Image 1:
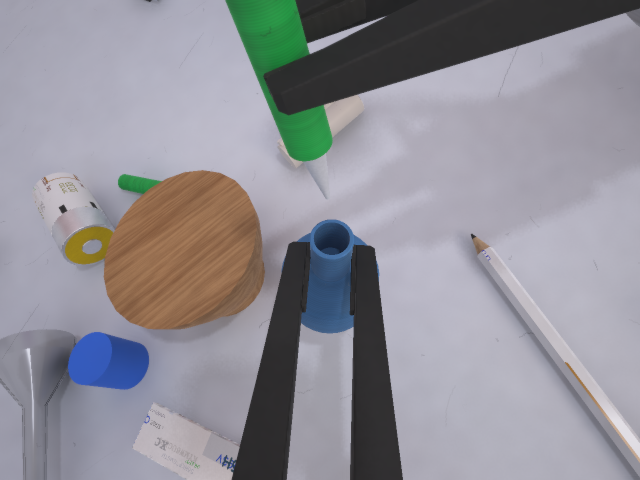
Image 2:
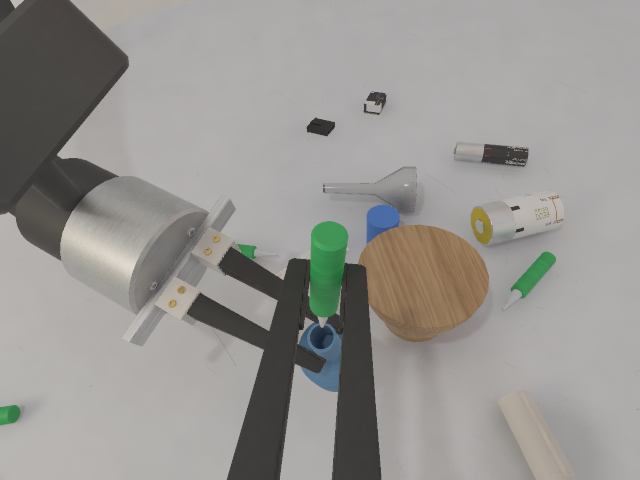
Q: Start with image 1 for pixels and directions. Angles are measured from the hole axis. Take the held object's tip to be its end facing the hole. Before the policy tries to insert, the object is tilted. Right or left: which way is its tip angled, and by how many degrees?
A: Right, 13.1 degrees

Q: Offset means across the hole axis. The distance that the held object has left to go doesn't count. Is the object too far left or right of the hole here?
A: left

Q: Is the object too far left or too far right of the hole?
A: left

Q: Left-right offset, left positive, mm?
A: 1.6 mm

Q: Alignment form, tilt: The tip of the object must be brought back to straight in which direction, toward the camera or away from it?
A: The tip must be brought back 7.0° away from the camera.

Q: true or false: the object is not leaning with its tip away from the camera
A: true

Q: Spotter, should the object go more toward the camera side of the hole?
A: Yes

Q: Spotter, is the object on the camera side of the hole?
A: No
